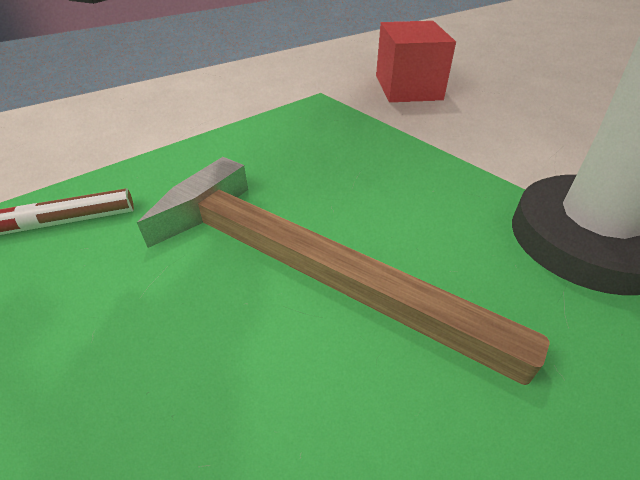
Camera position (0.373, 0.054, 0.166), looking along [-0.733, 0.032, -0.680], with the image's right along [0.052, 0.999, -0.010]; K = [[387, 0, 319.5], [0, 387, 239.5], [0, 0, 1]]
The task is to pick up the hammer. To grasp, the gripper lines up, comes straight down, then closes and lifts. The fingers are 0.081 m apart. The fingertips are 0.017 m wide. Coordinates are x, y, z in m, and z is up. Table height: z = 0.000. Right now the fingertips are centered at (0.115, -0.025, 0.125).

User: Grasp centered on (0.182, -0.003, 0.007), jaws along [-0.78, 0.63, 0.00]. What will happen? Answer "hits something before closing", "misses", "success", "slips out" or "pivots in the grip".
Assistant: success
